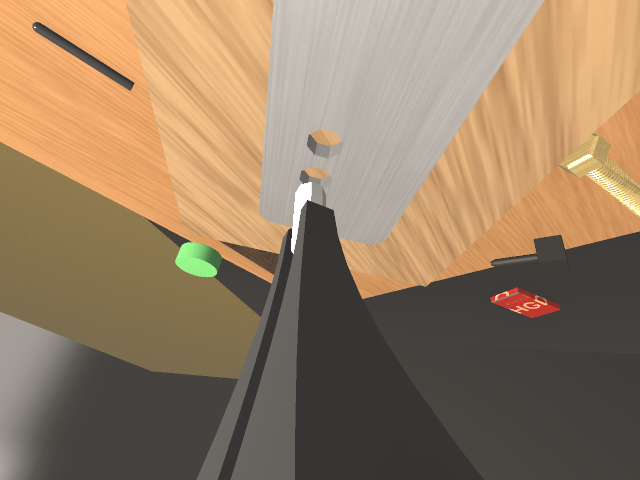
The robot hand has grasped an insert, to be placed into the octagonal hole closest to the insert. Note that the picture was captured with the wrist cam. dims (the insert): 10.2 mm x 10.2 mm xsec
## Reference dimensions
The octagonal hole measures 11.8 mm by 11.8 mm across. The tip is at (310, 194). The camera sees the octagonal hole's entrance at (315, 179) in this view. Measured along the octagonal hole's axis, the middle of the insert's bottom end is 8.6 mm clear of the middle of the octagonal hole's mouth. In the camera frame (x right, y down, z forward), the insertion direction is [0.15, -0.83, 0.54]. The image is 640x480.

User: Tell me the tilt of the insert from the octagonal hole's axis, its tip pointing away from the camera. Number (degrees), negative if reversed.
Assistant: 11

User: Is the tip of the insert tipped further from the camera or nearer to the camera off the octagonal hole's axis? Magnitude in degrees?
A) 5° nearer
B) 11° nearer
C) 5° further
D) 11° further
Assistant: D

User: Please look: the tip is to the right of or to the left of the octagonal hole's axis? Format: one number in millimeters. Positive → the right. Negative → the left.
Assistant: -0.6

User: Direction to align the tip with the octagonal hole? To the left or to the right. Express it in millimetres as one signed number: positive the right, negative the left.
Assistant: 0.6

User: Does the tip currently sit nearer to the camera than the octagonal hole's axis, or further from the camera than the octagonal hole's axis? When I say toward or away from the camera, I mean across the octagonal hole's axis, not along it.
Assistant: nearer

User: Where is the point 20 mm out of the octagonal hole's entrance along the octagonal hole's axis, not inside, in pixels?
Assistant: (306, 221)

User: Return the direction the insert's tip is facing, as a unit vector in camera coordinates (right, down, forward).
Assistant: [0.01, -0.73, 0.68]

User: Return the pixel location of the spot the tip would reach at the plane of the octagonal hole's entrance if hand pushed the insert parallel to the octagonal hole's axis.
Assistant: (314, 176)
